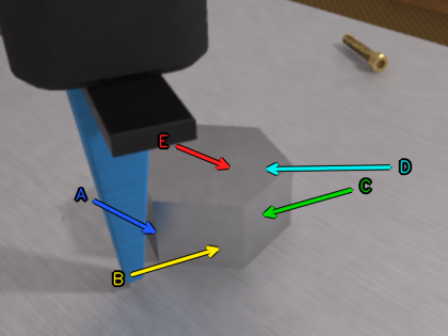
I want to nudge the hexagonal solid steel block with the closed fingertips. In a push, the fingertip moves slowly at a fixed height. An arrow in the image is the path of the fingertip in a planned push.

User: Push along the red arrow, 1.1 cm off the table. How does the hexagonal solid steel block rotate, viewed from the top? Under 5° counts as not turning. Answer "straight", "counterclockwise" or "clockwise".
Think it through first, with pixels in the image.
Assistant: The push goes from [177, 146] to [227, 166].
In the image, it goes mostly right.
The center of mass is at [212, 191]. Projected to the push's height, it's at [212, 200].
The push's line passes above the center of mass.
Pushing right, above the center of mass, turns it clockwise.
Answer: clockwise
